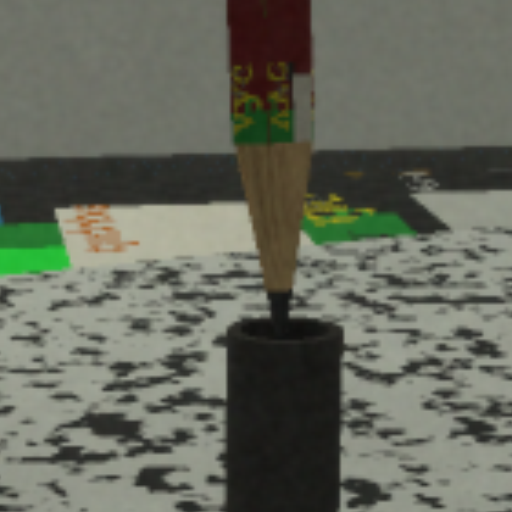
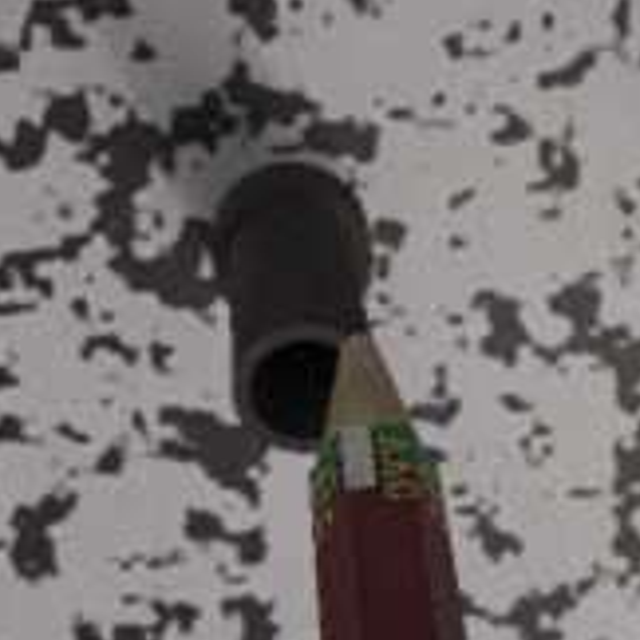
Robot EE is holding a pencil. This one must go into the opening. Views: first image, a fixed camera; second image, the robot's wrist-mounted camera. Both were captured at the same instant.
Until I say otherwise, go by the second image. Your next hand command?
Tilt the pencil's rear end 7.5° toward the camera, pivoting on its leading end. Move the pencil 5.7 mm left and 8.6 mm away from the camera. Then slide it straight in.
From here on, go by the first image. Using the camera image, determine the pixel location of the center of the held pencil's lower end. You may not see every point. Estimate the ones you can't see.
[281, 337]
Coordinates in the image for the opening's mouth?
[284, 329]
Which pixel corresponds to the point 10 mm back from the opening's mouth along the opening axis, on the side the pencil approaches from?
[285, 251]
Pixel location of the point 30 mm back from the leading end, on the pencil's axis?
[272, 86]
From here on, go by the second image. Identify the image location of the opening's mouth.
[305, 390]
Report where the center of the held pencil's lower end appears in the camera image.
[355, 312]
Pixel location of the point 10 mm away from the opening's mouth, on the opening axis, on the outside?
[310, 442]
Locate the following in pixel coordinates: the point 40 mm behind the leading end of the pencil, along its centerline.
[390, 609]
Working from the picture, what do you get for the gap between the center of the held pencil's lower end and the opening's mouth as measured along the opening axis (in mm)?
1.4 mm
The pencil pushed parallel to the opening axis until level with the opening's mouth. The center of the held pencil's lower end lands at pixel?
[354, 306]
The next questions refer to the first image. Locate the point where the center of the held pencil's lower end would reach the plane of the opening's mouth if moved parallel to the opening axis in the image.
[280, 349]
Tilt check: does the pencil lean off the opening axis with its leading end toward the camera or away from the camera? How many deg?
Toward, 7.1°
